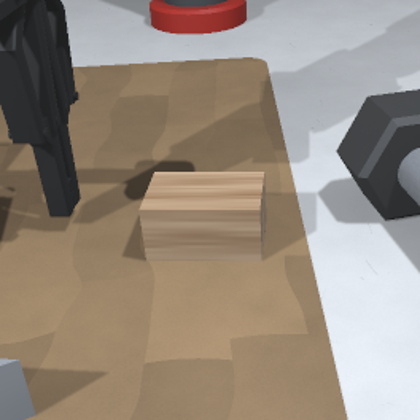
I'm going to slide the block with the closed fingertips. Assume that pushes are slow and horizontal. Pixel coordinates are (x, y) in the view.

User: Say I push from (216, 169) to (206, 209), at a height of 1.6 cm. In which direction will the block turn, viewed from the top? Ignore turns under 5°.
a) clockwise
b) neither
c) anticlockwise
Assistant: b
